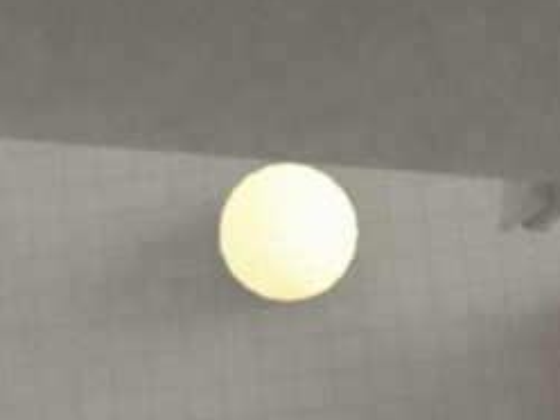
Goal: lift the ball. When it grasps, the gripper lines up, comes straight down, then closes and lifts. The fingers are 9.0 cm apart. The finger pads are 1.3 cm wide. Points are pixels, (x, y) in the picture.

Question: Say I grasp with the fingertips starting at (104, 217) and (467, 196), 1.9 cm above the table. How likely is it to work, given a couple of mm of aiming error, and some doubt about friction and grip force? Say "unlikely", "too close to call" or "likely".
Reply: likely
